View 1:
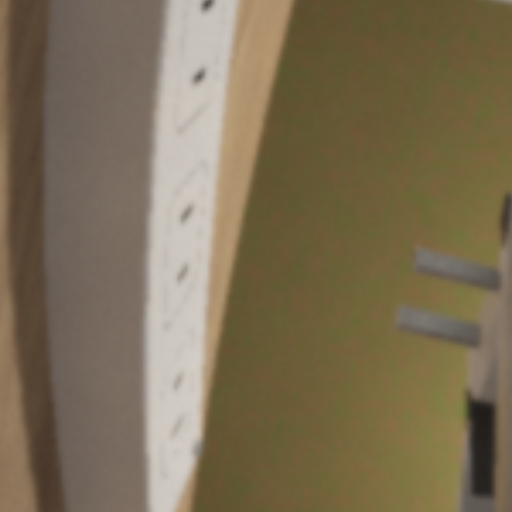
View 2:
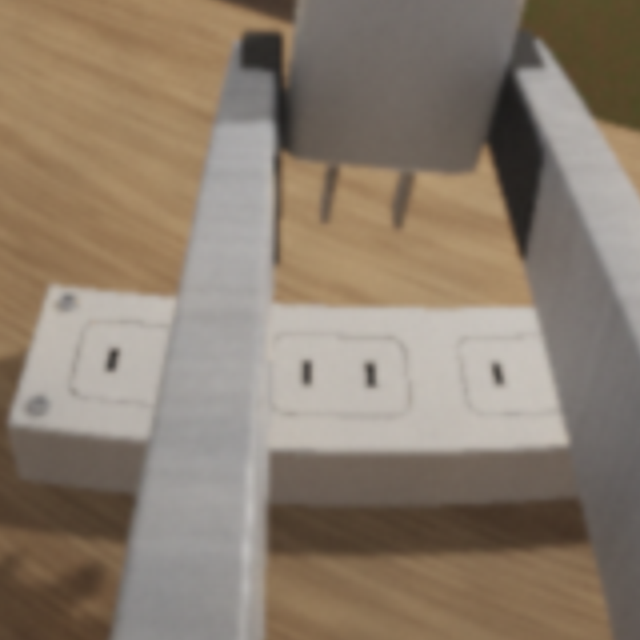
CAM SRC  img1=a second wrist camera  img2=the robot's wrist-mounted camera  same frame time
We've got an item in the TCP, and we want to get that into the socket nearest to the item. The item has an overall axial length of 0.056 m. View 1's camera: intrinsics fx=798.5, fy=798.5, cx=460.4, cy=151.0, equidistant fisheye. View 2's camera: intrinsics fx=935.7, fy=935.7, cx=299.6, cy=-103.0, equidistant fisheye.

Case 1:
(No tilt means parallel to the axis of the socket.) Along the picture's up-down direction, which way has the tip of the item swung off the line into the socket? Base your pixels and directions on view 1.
Upward
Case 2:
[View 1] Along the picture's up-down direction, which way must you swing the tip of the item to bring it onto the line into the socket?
Downward
